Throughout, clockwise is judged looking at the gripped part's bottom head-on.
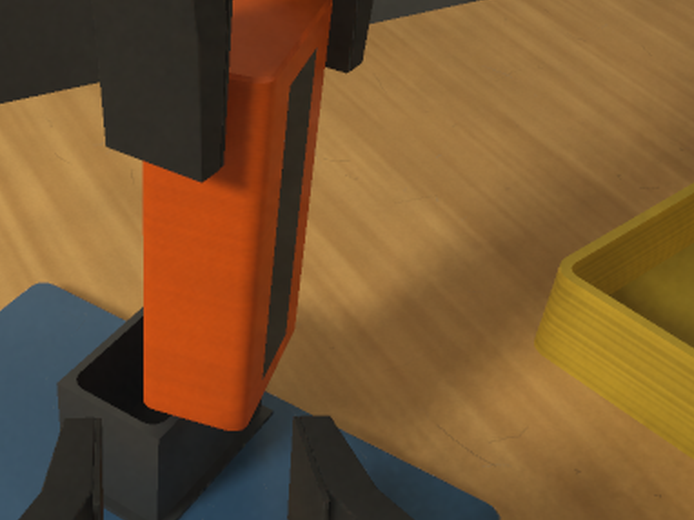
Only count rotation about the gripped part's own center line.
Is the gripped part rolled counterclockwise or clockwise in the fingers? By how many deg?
clockwise, 14°
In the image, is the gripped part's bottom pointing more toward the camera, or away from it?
away
